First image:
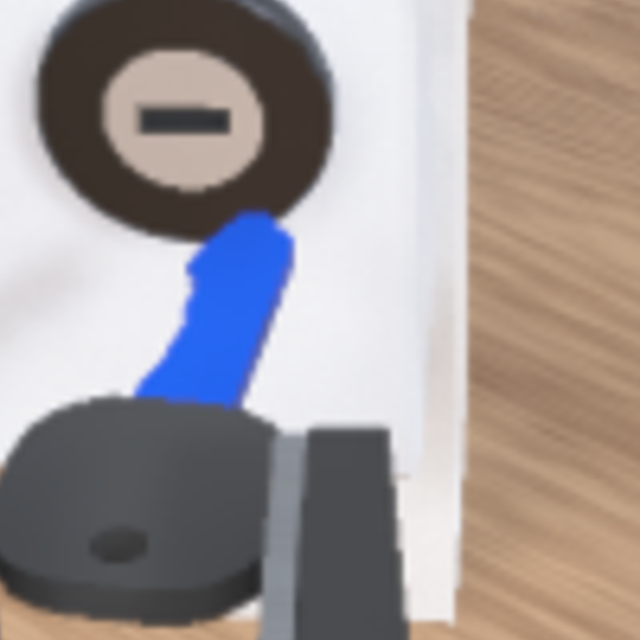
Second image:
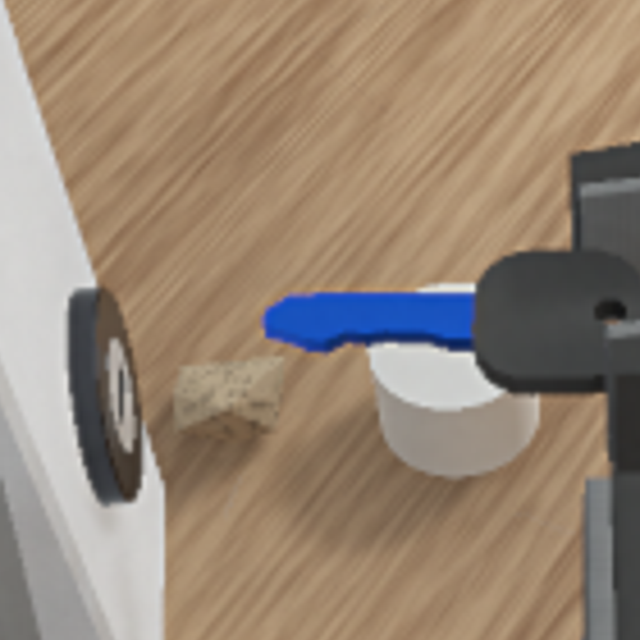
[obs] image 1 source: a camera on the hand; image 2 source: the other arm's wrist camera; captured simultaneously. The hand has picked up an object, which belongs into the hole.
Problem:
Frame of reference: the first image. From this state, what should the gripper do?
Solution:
Tilt the object's back end 7 deg to the right, pivoting on its leading end. Shift the object 8 mm to the left and 3 mm further from the camera. Then slide it straight in.
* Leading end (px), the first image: (256, 226)
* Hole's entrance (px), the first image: (183, 120)
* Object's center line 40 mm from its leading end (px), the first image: (127, 547)
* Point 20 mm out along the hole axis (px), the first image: (154, 253)
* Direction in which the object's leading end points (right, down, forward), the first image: [0.17, -0.67, 0.72]
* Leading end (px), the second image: (265, 324)
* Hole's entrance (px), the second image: (121, 395)
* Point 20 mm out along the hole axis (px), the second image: (289, 378)
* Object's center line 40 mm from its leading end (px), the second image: (596, 321)
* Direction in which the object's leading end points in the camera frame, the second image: [-1.00, 0.00, 0.05]
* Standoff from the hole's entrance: 17 mm
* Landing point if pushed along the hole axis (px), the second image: (120, 338)
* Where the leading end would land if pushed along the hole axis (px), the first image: (276, 111)
